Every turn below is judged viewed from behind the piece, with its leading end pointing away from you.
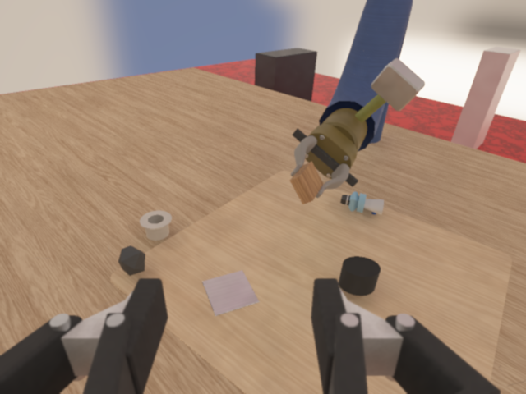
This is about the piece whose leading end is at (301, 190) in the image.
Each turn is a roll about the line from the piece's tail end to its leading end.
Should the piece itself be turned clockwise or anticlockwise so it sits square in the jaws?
clockwise
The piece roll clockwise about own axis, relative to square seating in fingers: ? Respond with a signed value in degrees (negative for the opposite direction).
-23
